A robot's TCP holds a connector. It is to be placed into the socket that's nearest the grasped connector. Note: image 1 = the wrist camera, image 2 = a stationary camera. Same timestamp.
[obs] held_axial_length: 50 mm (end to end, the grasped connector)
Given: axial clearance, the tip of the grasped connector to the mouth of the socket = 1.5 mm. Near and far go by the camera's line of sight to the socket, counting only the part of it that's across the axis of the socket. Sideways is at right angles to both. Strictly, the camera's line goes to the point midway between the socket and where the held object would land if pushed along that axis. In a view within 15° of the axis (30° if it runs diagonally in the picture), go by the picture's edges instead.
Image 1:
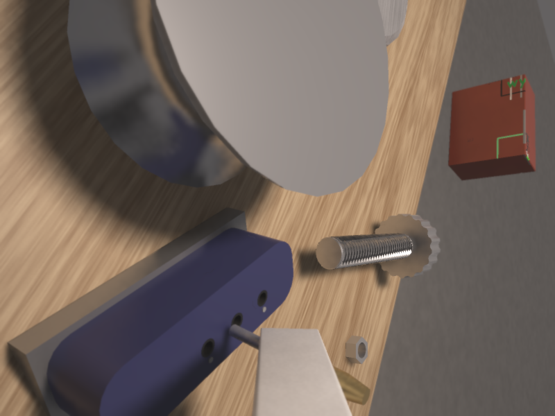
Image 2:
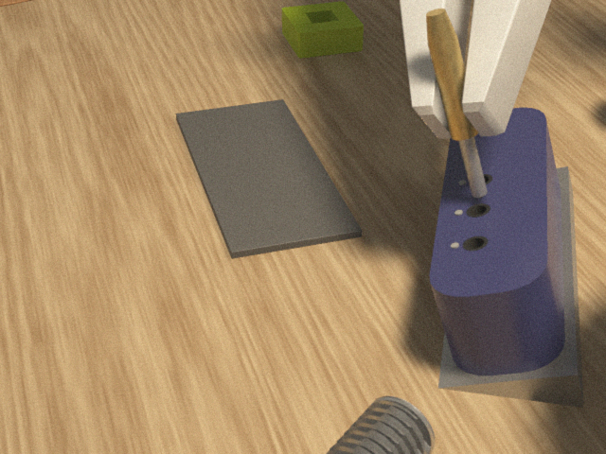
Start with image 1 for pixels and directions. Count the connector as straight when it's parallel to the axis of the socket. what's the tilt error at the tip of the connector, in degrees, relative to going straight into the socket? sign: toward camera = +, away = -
-1.9°
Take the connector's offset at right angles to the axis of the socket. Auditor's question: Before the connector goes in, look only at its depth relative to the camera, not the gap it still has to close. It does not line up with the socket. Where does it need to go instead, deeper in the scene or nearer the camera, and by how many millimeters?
Deeper in the scene, 3.5 mm
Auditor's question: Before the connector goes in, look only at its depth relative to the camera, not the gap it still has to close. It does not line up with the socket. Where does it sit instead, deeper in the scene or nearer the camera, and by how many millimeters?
Nearer the camera, 3.5 mm
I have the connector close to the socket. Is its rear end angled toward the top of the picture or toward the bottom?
Bottom
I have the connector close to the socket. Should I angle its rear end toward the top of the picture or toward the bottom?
Top
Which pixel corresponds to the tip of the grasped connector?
(231, 329)
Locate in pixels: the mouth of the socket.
(237, 321)
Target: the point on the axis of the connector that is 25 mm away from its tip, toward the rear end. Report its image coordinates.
(291, 359)
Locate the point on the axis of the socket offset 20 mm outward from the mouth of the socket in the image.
(285, 341)
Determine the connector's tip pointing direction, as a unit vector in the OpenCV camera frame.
[-0.79, -0.22, 0.58]
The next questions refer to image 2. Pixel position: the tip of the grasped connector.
(480, 195)
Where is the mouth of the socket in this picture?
(478, 210)
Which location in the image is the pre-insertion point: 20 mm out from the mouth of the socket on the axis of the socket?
(461, 143)
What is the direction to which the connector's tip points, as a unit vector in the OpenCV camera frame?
[0.29, 0.85, 0.44]
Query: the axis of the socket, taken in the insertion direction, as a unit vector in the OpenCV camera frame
[0.29, 0.82, 0.49]
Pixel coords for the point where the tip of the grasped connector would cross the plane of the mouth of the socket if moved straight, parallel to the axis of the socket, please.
(481, 200)
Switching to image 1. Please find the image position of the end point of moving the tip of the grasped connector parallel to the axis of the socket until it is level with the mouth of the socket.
(228, 328)
